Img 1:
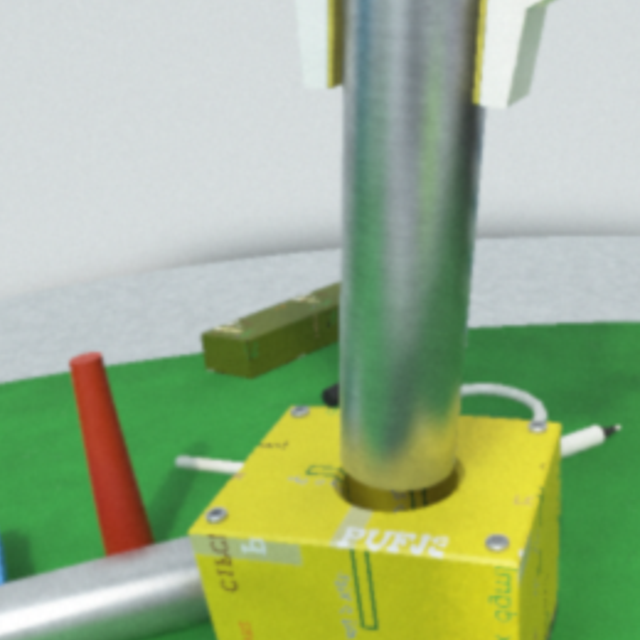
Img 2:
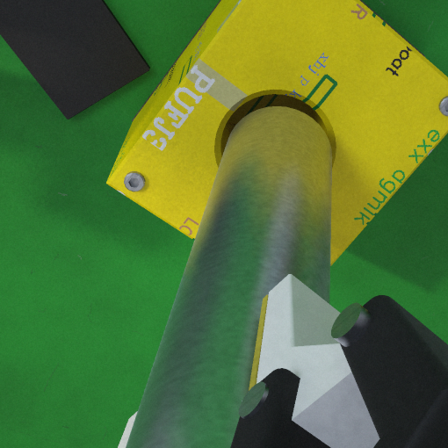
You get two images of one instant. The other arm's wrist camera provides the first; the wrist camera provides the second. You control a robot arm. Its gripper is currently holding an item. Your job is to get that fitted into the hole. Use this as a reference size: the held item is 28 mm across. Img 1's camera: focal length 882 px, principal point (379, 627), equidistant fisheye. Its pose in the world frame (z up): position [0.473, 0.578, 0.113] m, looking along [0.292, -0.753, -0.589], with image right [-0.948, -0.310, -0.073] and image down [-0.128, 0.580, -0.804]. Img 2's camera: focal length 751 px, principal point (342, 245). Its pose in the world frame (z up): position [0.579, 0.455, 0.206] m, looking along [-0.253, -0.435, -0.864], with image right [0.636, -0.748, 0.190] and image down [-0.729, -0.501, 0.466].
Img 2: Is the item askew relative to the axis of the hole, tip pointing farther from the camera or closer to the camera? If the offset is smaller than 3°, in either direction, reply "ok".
Closer

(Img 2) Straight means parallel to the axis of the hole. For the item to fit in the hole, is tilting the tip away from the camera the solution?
Yes

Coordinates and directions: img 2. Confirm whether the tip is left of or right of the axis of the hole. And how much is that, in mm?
Right, 0.5 mm

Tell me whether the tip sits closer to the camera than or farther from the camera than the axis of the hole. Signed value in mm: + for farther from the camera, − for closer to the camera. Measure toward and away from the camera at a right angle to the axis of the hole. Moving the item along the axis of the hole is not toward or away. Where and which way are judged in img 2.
0.4
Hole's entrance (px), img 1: (398, 476)
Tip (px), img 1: (397, 456)
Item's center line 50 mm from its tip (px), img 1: (406, 265)
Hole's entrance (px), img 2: (275, 149)
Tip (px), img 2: (279, 157)
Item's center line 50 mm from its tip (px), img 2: (262, 254)
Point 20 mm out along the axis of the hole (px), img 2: (280, 174)
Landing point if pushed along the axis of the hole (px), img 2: (278, 150)
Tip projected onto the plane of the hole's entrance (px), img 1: (399, 474)

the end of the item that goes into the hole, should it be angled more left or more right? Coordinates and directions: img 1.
right

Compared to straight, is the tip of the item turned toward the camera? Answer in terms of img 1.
No
